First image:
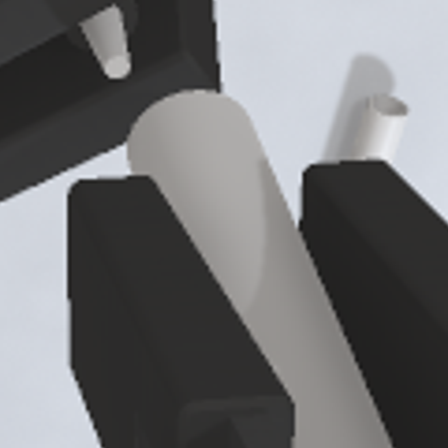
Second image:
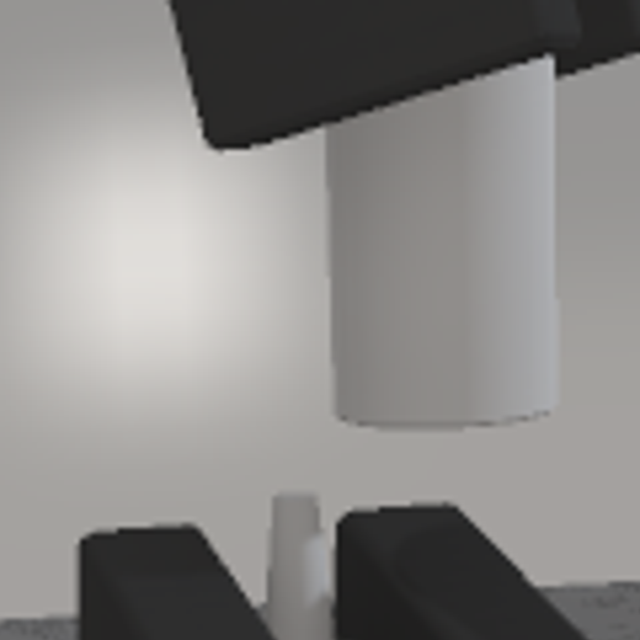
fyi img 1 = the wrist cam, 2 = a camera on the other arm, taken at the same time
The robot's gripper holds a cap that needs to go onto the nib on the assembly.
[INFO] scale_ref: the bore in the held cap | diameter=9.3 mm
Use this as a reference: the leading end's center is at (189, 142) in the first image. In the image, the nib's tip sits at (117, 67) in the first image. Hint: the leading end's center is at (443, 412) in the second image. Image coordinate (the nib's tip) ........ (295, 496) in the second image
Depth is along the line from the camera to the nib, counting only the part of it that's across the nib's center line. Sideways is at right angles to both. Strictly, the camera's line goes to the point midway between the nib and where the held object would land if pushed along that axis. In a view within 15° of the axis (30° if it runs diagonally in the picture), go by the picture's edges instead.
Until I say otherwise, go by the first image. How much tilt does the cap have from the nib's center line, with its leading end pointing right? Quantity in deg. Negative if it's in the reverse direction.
1

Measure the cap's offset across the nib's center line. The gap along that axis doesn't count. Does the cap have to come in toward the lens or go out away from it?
in

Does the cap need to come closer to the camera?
Yes.

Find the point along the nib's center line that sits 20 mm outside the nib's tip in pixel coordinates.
(159, 188)

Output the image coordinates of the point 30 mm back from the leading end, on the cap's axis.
(265, 346)

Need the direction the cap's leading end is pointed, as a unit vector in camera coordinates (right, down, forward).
[-0.03, -0.58, 0.82]

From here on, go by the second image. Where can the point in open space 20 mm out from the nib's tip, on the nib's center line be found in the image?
(285, 144)

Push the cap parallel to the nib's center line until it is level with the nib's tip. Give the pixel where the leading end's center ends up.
(444, 479)

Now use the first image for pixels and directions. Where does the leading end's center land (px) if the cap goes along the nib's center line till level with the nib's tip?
(180, 119)

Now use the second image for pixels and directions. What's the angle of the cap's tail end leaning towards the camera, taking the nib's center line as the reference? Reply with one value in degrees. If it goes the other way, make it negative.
1
